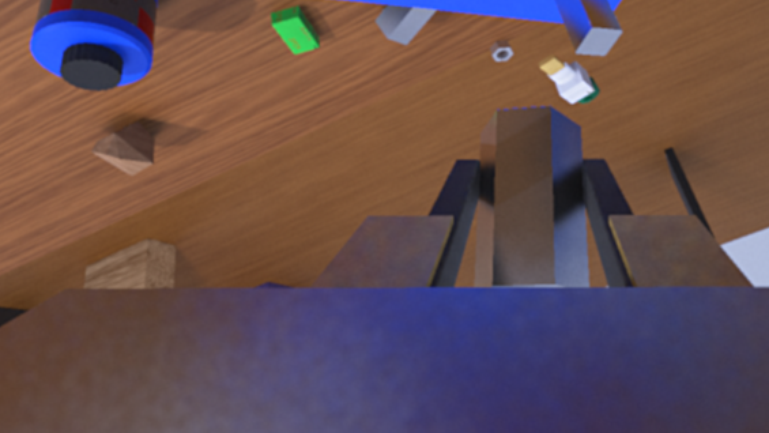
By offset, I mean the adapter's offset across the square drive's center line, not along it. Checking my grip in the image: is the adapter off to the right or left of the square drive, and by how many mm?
Left, 30.5 mm
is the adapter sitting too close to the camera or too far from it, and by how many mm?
too close to the camera, 9.7 mm
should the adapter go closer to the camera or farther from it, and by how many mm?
farther from the camera, 9.7 mm
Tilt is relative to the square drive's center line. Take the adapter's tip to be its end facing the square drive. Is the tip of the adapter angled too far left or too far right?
Too far right
